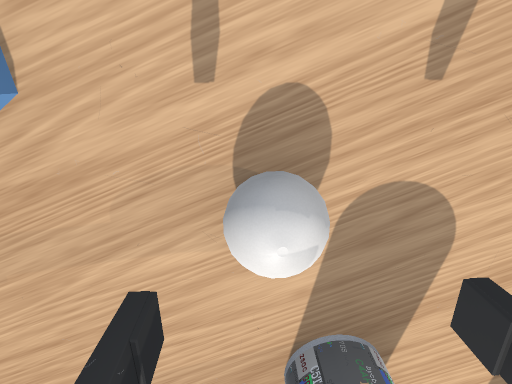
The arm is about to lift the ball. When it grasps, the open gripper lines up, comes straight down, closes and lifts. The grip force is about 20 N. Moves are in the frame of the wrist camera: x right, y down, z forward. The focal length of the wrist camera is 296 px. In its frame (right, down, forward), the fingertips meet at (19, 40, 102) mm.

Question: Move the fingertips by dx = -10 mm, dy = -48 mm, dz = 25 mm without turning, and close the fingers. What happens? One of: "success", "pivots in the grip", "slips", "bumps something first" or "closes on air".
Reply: slips
